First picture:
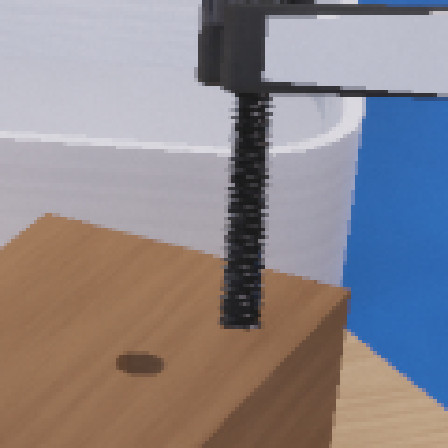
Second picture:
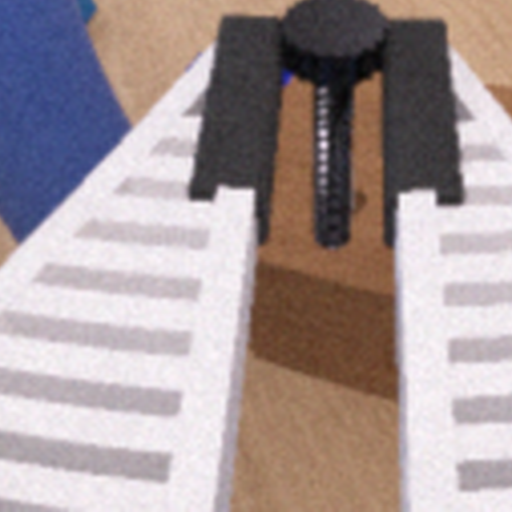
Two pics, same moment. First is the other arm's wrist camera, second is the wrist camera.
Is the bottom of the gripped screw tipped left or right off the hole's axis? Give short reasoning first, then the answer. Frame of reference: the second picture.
Bottom at (332, 237)
30 mm back along its center line: (333, 73)
If it were straight, that would be at (245, 80)
The difference has a component of 81.2 px right
At about 8.67 px/mm, that's 81.2 / 8.67 = 9.4 mm
Its rear end leans asin(9.4 / 30) = 18° that way, so its bottom points left
Answer: Left
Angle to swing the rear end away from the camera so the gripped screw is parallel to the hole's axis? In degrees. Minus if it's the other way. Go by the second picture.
+8
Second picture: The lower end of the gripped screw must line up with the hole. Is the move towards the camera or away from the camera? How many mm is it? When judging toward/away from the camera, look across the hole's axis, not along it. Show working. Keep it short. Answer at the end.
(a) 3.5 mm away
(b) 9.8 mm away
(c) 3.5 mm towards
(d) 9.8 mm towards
The second picture: bottom at (332, 237), hole at (347, 204)
The first picture: bottom at (240, 326), hole at (140, 364)
Let g be the gap along the axis, d the offset away from the second picture's camera, and s the offset to the right in the second picture
s ≈ -4.0 mm
In the second picture it looks -3.2 mm out along the axis: 0.72 g + 0.69 d + 0.01 s = -3.2
In the first picture it looks 5.0 mm out along the axis: 0.88 g - 0.23 d + 0.41 s = 5.0
Solving: g = 5.0 mm, d = -9.8 mm
Answer: b
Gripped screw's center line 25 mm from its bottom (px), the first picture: (253, 98)
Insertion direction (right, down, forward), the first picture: [0.00, 0.87, 0.49]
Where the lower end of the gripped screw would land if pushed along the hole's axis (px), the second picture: (344, 259)
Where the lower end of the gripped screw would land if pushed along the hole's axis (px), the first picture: (235, 366)
